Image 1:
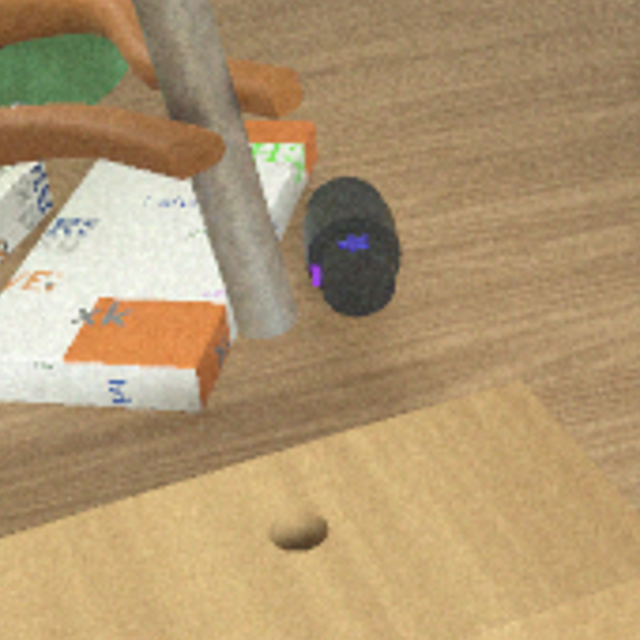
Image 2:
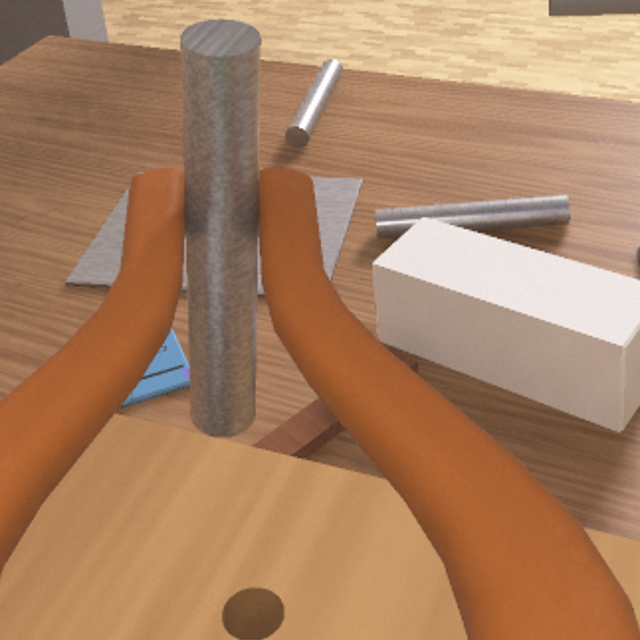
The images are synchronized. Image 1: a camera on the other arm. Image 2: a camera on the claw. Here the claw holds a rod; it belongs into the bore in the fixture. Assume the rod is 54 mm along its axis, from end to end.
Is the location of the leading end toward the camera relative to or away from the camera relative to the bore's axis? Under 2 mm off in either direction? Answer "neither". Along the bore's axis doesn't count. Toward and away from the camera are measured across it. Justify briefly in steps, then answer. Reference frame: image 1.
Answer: Image 1: leading end at [267, 320], bore at [298, 531]
Image 2: leading end at [223, 413], bore at [253, 613]
Let g be the gap along the axis, d the offset away from image 1's camera, and s the offset to the right in image 1
s ≈ -1.0 mm
In image 1 it looks 27.8 mm out along the axis: 0.73 g + 0.68 d = 27.8
In image 2 it looks 23.4 mm out along the axis: 0.64 g - 0.51 d + 0.58 s = 23.4
Solving: g = 37.8 mm, d = 0.4 mm
Final answer: neither
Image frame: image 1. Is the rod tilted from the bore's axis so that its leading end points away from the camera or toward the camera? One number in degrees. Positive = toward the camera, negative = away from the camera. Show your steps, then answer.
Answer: If it were straight, the rod would be seen about 57° from end-on
It's seen about 56° from end-on
Its tail end leans 57 - 56 = 1° toward the camera, so its leading end points away from the camera
Final answer: -1
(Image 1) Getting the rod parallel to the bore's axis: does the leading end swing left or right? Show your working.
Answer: Leading end at [267, 320]
30 mm back along its center line: [206, 119]
If it were straight, that would be at [244, 110]
The difference has a component of 38.3 px left
At about 8.55 px/mm, that's 38.3 / 8.55 = 4.5 mm
Its tail end leans asin(4.5 / 30) = 9° that way, so its leading end points right
Final answer: left
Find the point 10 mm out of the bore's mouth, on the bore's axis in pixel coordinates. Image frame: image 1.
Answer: [292, 480]
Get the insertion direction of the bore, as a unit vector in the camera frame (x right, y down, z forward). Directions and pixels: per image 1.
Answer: [0.06, 0.71, 0.70]
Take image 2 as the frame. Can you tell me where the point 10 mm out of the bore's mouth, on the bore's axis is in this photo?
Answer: [244, 563]
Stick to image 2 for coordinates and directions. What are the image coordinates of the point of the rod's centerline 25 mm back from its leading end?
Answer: [222, 257]
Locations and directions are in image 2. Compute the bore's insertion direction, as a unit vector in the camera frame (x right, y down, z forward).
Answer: [0.12, 0.89, 0.43]
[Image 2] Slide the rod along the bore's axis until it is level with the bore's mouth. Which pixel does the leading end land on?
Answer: [257, 618]
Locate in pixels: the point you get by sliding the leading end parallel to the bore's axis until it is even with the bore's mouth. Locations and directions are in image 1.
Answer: [291, 530]
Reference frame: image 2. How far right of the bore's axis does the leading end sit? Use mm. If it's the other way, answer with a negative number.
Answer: +0.4
